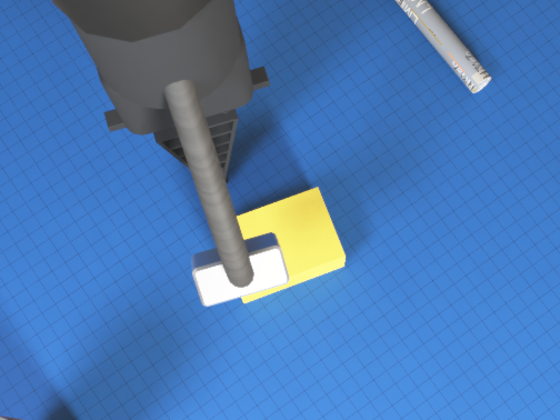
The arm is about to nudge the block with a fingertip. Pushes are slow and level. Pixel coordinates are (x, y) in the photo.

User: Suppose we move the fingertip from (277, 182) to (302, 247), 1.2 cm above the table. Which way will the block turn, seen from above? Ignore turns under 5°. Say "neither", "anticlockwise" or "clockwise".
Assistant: clockwise
